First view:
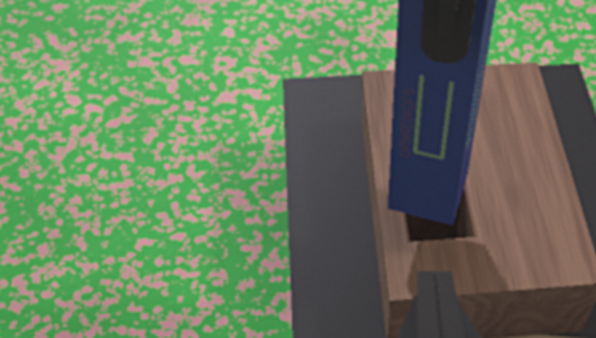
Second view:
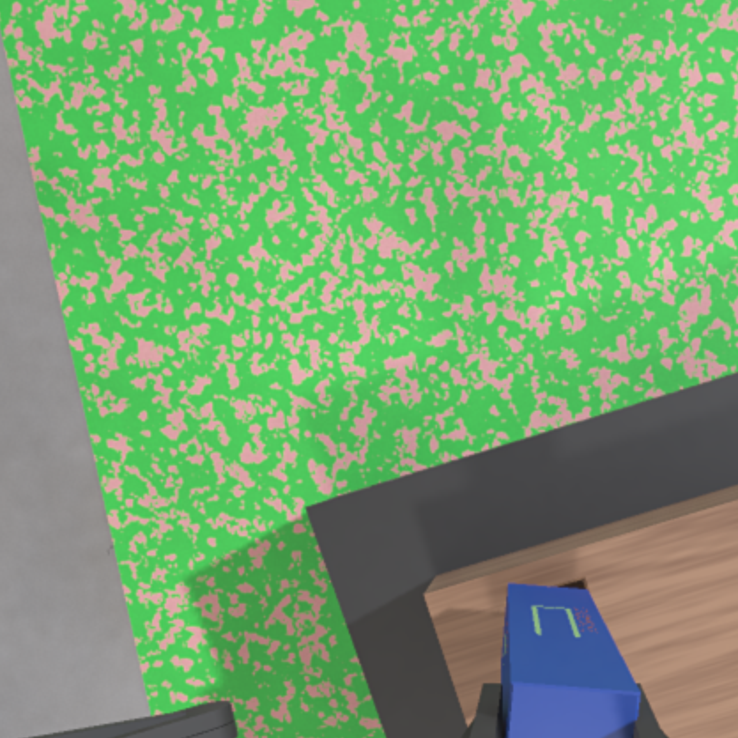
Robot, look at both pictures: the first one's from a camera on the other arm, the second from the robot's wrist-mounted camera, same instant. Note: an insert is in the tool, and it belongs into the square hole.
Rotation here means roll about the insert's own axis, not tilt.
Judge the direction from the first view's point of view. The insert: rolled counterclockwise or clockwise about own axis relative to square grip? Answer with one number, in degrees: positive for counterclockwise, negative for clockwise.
-5
